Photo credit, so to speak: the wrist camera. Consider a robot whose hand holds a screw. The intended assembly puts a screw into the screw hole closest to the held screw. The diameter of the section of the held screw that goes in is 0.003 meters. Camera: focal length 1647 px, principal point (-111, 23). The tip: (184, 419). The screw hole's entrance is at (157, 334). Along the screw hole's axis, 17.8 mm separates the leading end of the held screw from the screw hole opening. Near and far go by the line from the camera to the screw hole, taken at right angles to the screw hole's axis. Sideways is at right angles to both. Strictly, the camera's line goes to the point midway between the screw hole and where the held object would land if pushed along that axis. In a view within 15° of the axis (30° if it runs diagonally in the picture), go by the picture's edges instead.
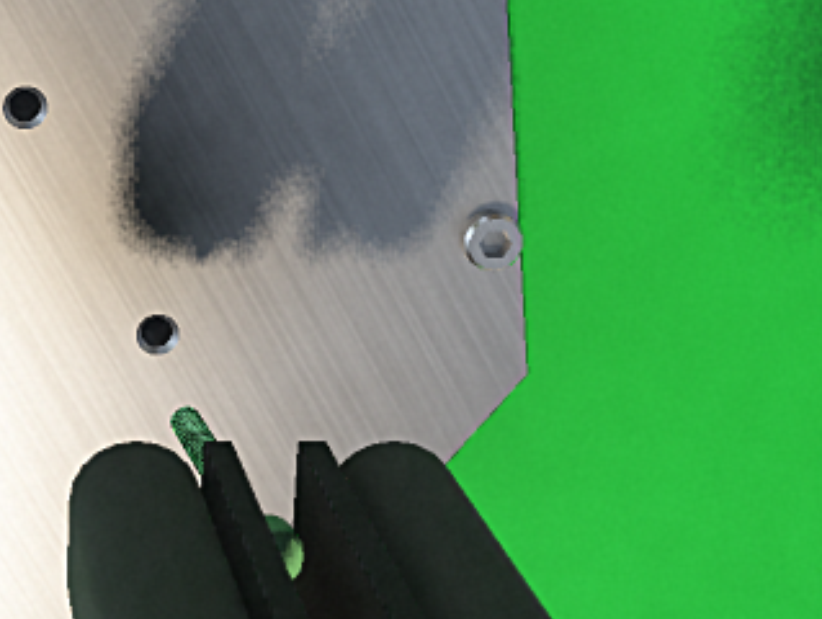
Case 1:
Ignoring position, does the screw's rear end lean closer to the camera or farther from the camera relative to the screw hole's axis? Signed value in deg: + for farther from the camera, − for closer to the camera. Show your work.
If it were straight, the screw would be seen about 28° from end-on
It's seen about 35° from end-on
Its rear end leans 35 - 28 = 7° farther from the camera, so its tip points closer to the camera
Answer: 7
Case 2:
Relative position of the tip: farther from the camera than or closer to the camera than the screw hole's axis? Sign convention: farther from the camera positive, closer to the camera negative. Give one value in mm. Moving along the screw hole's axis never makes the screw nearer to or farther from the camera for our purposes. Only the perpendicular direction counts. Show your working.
Tip at (184, 419), screw hole at (157, 334)
Gap along the axis ≈ 17.8 mm
Pushed straight in, it lands at (155, 343)
Its miss has a component of 6.9 px farther from the camera
Scale that way ≈ 8.92 px/mm
Offset = 6.9 / 8.92 = 0.8 mm
Answer: 0.8
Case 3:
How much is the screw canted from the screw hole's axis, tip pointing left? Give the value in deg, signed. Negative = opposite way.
6
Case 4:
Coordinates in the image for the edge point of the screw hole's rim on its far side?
(163, 348)
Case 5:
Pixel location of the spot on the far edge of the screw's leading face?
(189, 432)
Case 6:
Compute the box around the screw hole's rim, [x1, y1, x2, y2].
[142, 320, 173, 349]
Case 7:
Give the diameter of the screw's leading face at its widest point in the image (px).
32 px
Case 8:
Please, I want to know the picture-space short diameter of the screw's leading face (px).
27 px
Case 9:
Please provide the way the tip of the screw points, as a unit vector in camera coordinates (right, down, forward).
[-0.15, -0.29, 0.95]
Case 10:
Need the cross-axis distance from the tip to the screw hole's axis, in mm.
1.0 mm
